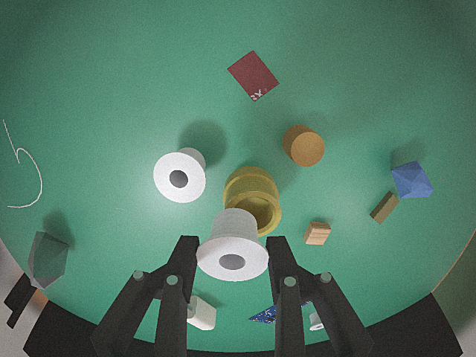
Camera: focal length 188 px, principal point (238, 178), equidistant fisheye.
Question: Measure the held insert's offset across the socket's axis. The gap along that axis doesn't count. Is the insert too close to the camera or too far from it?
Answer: Too close
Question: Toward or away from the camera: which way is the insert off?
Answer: Toward the camera
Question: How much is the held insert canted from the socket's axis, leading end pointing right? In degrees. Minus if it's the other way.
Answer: 1
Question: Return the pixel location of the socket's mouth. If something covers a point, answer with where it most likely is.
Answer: (252, 217)
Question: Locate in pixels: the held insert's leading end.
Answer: (234, 225)
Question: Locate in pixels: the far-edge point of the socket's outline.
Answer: (252, 232)
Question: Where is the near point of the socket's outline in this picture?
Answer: (252, 199)
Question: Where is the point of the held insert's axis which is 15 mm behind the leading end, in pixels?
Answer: (233, 244)
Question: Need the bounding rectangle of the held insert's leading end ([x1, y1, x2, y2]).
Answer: [212, 208, 256, 241]
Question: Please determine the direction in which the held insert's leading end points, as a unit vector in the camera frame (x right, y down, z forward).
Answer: [0.03, -0.45, 0.89]
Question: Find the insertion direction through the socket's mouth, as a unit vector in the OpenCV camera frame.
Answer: [0.01, -0.42, 0.91]
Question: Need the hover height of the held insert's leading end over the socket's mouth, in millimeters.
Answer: 9.9
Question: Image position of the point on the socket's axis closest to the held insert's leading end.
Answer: (253, 226)
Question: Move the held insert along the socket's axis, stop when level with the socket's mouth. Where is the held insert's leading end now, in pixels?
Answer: (234, 216)
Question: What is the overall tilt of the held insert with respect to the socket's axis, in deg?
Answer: 2
